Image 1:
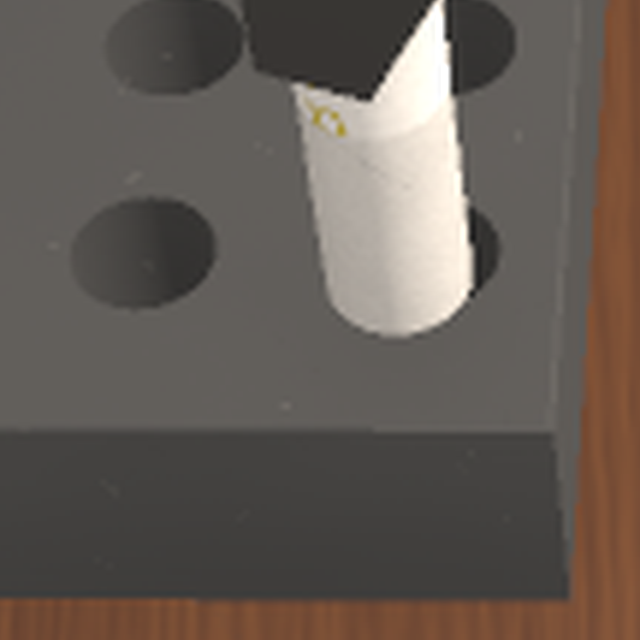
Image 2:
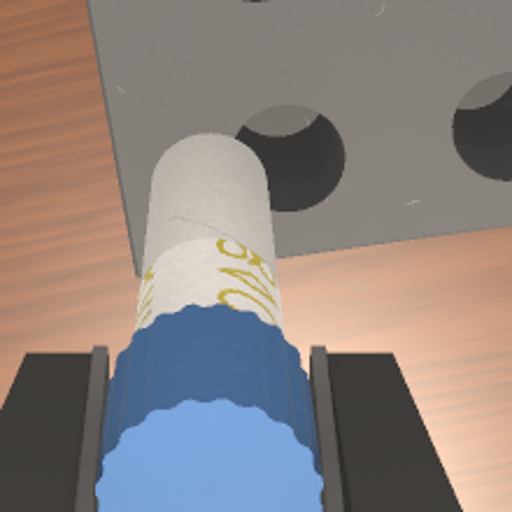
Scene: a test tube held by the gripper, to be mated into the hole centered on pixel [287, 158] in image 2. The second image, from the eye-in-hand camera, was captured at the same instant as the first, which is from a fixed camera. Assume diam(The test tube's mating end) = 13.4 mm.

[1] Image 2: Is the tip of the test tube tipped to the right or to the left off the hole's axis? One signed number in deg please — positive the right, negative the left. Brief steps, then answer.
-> Tip at [209, 184]
50 mm back along its center line: [209, 447]
If it were straight, that would be at [209, 447]
The difference has a component of 0.0 px to the left
At about 12.88 px/mm, that's 0.0 / 12.88 = 0.0 mm
Its tail end leans asin(0.0 / 50) = 0° that way
=> 0
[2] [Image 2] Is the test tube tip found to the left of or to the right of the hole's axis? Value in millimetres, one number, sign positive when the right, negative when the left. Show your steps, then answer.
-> Tip at [209, 184], hole at [287, 158]
Gap along the axis ≈ 6.9 mm
Pushed straight in, it lands at [209, 161]
Its miss has a component of 78.3 px to the left
Scale that way ≈ 8.25 px/mm
Offset = 78.3 / 8.25 = 9.5 mm
=> -9.5
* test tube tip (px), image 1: [400, 284]
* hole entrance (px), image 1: [426, 253]
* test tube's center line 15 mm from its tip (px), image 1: [385, 177]
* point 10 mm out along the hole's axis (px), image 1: [417, 184]
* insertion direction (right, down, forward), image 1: [0.01, 0.63, 0.78]
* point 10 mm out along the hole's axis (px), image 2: [293, 193]
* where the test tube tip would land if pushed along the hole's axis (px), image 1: [407, 330]
